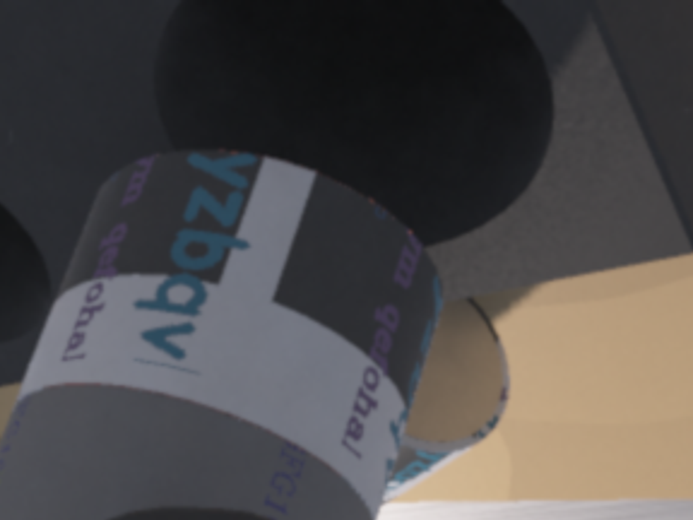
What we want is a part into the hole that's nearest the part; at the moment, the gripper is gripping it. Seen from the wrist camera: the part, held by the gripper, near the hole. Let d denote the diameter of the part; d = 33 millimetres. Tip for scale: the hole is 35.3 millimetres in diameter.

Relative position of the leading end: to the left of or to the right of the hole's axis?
left

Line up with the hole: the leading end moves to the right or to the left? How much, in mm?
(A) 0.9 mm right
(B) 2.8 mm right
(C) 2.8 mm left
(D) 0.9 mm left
B
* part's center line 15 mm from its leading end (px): [213, 407]

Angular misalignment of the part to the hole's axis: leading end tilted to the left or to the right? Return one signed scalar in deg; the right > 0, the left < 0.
1
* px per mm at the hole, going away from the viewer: 8.7
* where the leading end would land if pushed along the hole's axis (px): [292, 176]

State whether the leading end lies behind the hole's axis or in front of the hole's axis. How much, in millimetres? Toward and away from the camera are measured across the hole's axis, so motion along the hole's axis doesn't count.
9.1 mm behind

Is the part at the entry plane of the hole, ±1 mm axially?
no
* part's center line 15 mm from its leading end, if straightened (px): [219, 397]

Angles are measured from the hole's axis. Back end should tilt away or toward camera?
toward

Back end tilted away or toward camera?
away
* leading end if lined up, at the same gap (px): [315, 207]
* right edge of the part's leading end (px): [436, 319]
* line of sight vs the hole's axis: 45°
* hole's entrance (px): [344, 114]
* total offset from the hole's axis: 9.5 mm
